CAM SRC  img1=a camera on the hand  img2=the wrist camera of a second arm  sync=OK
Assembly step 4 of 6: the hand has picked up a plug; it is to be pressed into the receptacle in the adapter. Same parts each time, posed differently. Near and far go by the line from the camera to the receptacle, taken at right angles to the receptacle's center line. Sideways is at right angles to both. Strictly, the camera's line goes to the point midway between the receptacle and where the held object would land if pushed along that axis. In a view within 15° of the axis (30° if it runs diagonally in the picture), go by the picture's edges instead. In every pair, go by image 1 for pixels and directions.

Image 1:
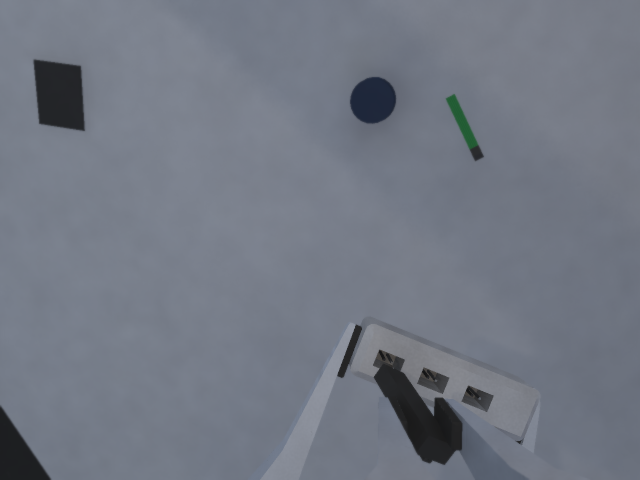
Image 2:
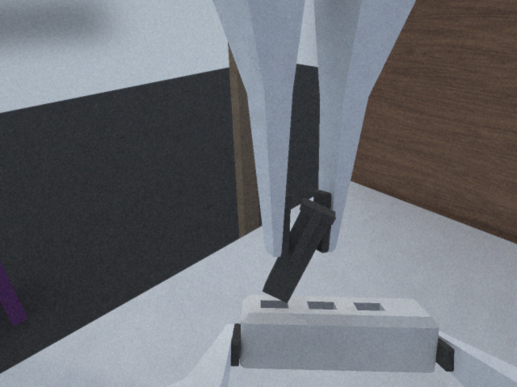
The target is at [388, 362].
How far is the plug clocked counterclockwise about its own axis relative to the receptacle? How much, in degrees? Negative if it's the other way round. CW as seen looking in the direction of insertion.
-9

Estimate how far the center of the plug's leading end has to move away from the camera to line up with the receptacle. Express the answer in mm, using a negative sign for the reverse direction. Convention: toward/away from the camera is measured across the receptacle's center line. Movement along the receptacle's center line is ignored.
-2
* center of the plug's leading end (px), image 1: [388, 374]
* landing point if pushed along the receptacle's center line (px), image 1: [386, 370]
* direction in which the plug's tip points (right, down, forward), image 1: [-0.24, -0.33, 0.91]

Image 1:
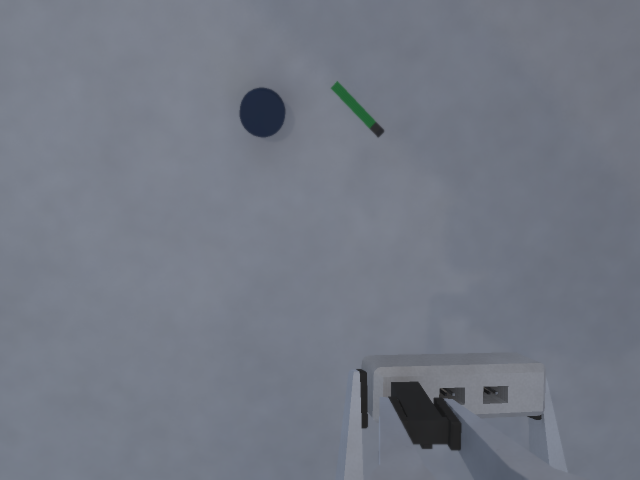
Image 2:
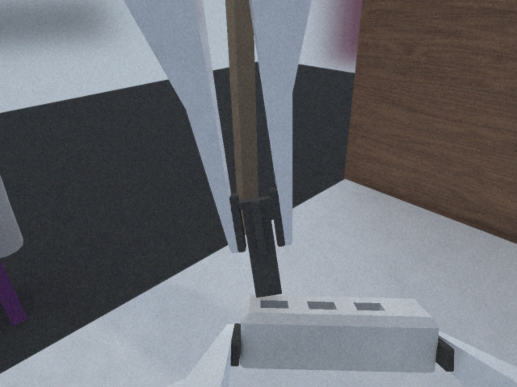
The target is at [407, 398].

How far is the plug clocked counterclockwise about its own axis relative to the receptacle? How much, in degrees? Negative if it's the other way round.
2

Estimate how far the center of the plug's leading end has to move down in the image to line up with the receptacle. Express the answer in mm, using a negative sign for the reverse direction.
3
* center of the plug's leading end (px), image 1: [404, 390]
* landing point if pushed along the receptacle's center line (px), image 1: [401, 387]
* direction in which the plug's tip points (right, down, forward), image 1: [0.00, -0.01, 1.00]

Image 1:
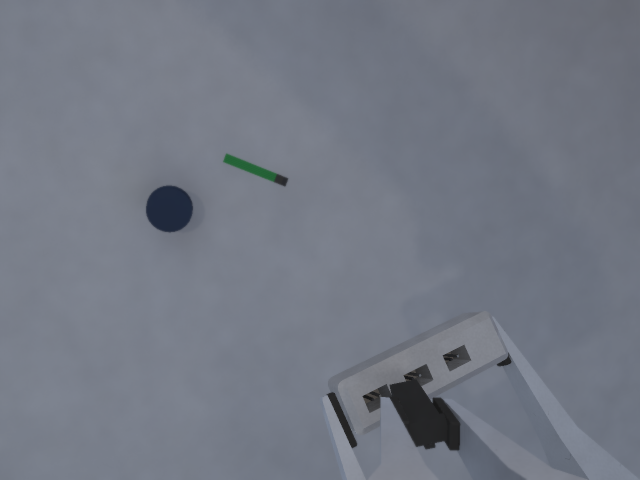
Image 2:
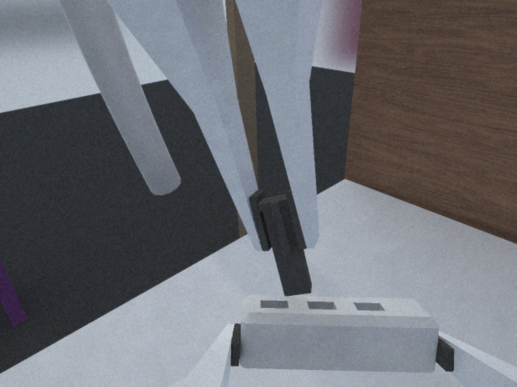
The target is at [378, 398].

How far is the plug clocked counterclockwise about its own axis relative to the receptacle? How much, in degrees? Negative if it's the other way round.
-10

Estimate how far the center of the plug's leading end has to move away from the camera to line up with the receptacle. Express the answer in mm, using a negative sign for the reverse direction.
-5
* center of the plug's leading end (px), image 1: [404, 389]
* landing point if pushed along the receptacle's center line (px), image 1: [398, 388]
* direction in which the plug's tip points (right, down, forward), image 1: [0.00, -0.01, 1.00]
